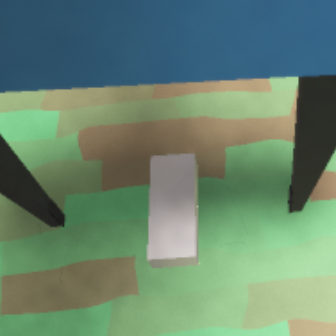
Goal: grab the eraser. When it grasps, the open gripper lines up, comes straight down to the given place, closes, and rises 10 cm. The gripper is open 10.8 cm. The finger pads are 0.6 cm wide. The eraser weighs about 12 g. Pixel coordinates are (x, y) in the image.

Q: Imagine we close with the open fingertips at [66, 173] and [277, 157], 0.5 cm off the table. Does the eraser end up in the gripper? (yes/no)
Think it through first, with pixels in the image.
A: Way in: clear.
The fingers overlap it by 0.7 cm from their tips.
Width at the pads: 2.1 cm
Once gripped, the pads press on it head-on.
Weight: about 12 g
Center of mass: [174, 209], 2.6 cm horizontally from the middle of where it's gripped
The pads can hold that.
Answer: yes
